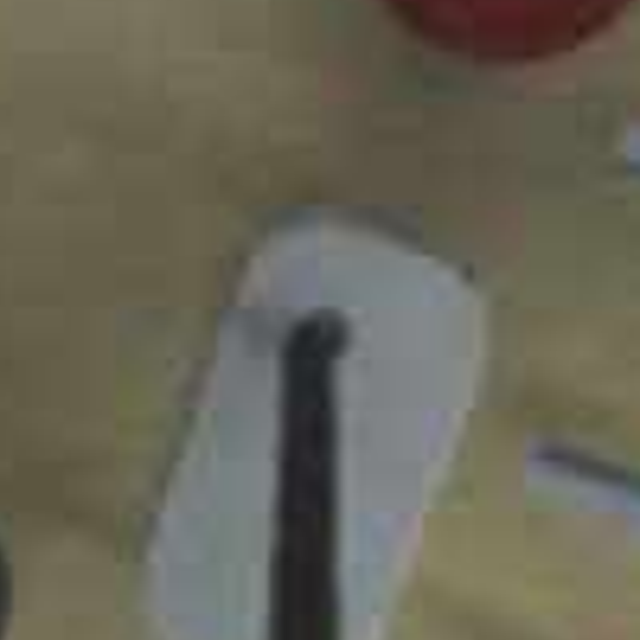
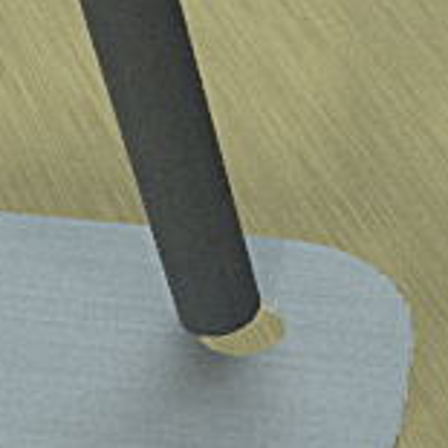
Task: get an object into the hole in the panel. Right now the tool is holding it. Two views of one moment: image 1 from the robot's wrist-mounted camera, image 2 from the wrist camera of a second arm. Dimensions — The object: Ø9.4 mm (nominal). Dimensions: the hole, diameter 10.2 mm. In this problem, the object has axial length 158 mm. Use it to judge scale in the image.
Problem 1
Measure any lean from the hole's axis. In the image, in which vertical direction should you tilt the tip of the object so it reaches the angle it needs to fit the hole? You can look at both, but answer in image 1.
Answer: Down
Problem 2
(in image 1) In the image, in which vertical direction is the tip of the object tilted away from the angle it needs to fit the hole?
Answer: Up
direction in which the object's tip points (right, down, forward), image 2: [0.15, 0.73, 0.67]
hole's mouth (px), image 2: (241, 324)
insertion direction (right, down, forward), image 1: [0.00, -0.28, 0.96]
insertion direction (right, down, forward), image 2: [-0.03, 0.76, 0.65]
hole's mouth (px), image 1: (321, 336)
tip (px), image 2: (219, 307)
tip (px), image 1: (309, 349)
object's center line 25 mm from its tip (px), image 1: (308, 407)
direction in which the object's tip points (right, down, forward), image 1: [0.00, -0.45, 0.89]
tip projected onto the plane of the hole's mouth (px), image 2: (219, 314)
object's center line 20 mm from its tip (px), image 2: (179, 169)
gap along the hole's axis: 1.0 mm
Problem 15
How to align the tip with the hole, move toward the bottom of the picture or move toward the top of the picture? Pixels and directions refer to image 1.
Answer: up
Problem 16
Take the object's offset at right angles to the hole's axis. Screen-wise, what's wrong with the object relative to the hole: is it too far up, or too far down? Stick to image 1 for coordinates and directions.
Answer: It's too far down on the screen.
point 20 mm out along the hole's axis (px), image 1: (321, 359)
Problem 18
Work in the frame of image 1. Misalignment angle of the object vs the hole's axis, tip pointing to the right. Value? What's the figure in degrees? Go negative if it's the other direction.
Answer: 0
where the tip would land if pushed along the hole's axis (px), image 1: (309, 348)
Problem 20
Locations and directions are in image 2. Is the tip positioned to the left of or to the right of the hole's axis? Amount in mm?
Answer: 2.3 mm left
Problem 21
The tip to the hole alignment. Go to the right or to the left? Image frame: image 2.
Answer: right
